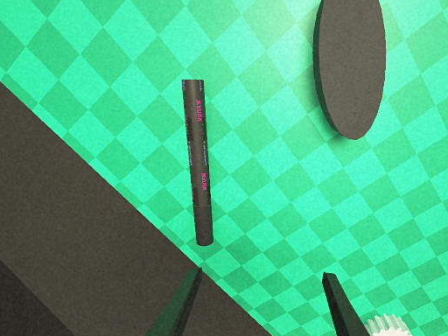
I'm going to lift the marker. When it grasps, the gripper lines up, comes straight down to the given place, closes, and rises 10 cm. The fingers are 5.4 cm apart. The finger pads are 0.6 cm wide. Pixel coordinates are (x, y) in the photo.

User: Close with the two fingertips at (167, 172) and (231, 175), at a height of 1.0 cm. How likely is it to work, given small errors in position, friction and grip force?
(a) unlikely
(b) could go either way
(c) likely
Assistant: b
